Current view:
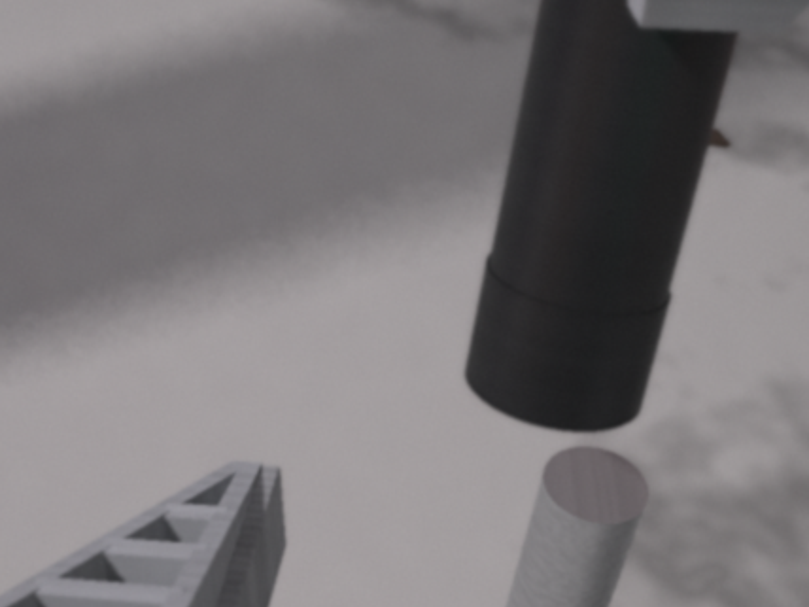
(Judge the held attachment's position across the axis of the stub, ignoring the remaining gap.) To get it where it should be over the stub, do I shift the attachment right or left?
right
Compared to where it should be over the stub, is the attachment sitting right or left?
left
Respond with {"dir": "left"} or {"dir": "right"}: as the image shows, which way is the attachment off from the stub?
{"dir": "left"}
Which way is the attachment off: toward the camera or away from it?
Toward the camera, 5 mm.
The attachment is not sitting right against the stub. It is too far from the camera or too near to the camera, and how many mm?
Too near to the camera, by 5 mm.
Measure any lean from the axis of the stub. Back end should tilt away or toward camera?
toward
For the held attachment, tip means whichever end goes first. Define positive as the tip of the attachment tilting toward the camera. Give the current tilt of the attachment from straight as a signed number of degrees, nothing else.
15.4
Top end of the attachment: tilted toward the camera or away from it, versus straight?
Away
